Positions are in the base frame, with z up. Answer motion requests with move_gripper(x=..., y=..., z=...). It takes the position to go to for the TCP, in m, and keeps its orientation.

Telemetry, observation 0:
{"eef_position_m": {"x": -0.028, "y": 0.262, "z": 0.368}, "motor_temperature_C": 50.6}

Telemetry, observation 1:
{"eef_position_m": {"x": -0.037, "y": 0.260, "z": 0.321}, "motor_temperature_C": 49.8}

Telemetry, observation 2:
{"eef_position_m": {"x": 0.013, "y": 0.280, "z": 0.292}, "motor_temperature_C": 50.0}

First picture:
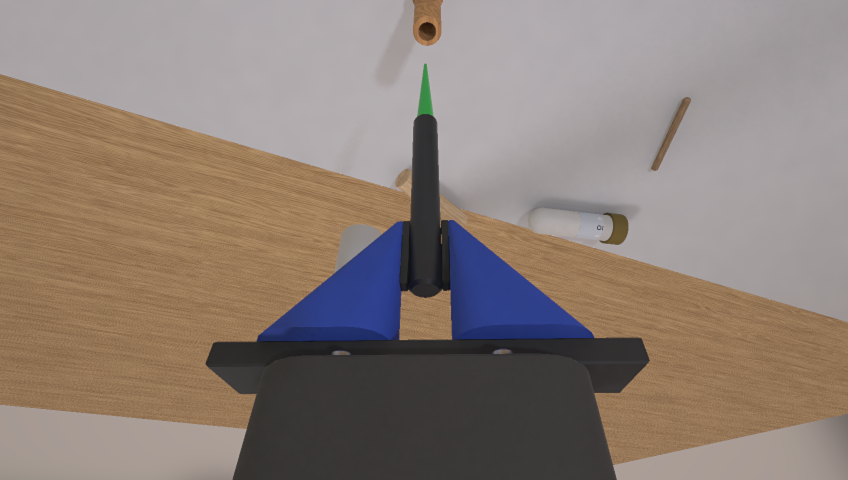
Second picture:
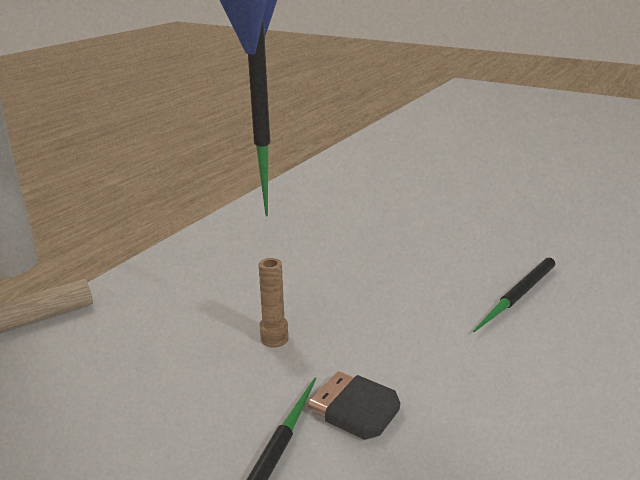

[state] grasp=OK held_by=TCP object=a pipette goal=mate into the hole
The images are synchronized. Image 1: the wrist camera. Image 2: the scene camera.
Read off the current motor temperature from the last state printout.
50.0 C

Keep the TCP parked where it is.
move_gripper(x=0.013, y=0.280, z=0.292)

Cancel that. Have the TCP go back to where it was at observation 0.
move_gripper(x=-0.028, y=0.262, z=0.368)
